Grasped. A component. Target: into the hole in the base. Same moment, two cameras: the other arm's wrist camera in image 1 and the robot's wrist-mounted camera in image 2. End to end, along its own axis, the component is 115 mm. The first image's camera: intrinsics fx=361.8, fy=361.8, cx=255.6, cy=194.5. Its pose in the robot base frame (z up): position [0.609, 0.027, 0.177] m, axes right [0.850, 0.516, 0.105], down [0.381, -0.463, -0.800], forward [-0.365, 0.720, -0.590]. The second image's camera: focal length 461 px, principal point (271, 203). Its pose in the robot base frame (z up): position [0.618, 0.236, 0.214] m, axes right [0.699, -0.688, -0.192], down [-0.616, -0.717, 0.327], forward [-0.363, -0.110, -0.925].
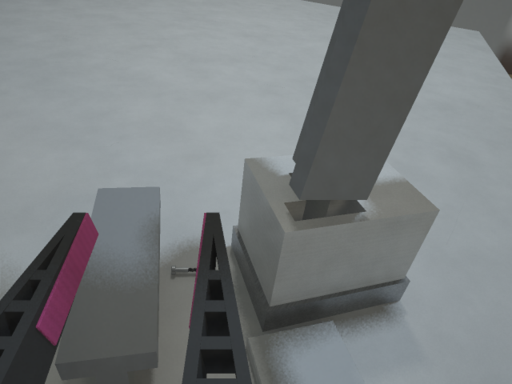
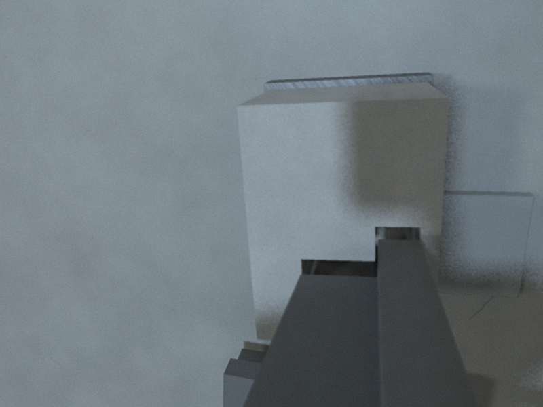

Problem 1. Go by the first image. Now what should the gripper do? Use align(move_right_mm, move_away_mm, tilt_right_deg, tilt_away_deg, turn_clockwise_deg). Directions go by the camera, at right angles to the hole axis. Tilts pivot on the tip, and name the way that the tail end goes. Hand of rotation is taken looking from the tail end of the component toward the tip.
align(0.5, 0.3, -6, -5, 0)

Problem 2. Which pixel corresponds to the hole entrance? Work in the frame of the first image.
(314, 192)

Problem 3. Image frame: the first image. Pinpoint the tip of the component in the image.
(317, 178)

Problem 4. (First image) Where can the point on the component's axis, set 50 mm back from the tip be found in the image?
(353, 81)

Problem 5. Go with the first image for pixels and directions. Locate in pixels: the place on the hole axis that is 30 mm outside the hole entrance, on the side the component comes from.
(327, 141)

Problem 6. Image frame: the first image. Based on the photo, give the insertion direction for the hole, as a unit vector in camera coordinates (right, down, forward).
[-0.11, 0.80, 0.59]

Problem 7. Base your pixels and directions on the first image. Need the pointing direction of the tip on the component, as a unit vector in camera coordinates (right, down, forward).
[-0.23, 0.81, 0.54]

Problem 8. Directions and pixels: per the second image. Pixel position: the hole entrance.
(358, 279)

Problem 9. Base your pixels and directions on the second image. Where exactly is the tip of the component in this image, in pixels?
(358, 294)

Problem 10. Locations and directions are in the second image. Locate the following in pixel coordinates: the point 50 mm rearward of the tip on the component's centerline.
(351, 382)

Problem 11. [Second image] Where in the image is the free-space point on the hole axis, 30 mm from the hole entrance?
(356, 330)

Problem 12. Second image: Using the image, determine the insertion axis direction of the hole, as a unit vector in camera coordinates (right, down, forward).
[0.19, -0.33, 0.93]

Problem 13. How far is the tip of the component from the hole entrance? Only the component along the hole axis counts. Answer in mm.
9 mm

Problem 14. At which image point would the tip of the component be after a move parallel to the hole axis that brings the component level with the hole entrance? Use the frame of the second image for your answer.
(358, 281)

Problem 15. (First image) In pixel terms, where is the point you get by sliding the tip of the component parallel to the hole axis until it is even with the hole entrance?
(313, 192)
